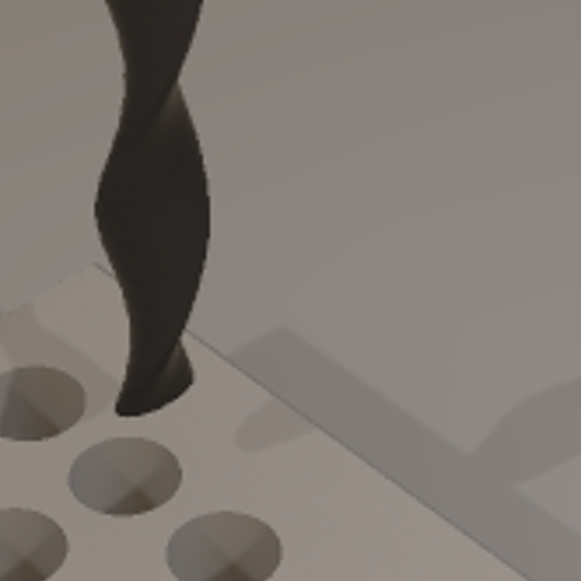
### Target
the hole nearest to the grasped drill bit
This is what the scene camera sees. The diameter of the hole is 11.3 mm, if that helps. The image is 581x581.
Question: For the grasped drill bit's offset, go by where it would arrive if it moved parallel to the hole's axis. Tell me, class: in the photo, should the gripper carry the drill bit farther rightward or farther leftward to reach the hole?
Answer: It should carry it farther leftward.
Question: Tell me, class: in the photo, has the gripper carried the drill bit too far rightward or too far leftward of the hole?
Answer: It has carried it too far rightward.
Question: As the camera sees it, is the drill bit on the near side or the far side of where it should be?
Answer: the near side
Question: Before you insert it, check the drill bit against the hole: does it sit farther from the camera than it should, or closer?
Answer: Closer
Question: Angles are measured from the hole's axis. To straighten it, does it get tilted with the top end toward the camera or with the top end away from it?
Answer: Top toward
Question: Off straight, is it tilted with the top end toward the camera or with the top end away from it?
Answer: Top away
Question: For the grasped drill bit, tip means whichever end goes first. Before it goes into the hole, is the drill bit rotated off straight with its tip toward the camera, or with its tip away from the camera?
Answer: It's rotated with its tip toward the camera.
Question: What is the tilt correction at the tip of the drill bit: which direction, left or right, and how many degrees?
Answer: Right, 3°
